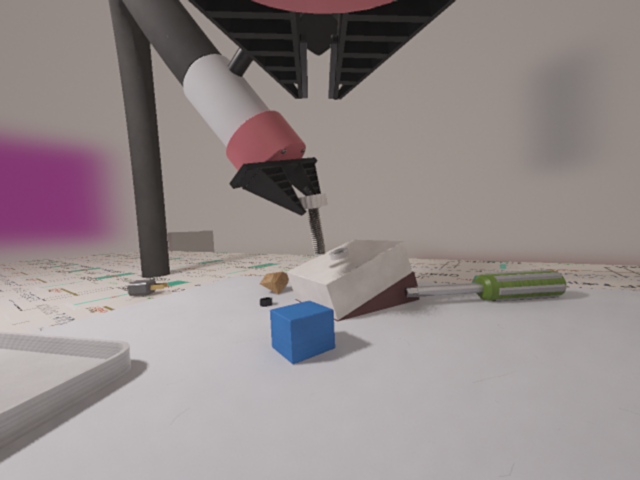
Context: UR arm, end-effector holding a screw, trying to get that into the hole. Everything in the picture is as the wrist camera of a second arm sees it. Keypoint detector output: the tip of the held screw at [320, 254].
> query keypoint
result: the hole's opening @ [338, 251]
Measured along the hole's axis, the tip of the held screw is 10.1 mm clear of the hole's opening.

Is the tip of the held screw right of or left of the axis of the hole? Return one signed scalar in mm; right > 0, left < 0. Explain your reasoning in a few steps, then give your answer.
Leading end at [320, 254], hole at [338, 251]
Gap along the axis ≈ 10.1 mm
Pushed straight in, it lands at [323, 263]
Its miss has a component of 18.0 px left
Scale that way ≈ 0.98 px/mm
Offset = 18.0 / 0.98 = 18.4 mm
=> -18.4
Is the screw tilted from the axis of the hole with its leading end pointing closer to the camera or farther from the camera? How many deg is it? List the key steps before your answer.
If it were straight, the screw would be seen about 75° from end-on
It's seen about 77° from end-on
Its tail end leans 77 - 75 = 2° farther from the camera, so its leading end points closer to the camera
=> closer, 2°
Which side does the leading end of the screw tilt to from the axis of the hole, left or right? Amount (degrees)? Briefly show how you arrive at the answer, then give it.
Leading end at [320, 254]
50 mm back along its center line: [311, 202]
If it were straight, that would be at [303, 204]
The difference has a component of 8.0 px right
At about 1.08 px/mm, that's 8.0 / 1.08 = 7.4 mm
Its tail end leans asin(7.4 / 50) = 9° that way, so its leading end points left
=> left, 9°
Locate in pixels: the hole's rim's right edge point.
[344, 249]
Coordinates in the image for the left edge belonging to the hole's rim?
[332, 252]
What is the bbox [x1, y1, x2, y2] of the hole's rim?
[332, 248, 344, 253]
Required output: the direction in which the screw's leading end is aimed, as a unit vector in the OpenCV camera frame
[0.16, 0.97, 0.17]
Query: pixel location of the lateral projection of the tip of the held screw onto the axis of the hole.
[335, 242]
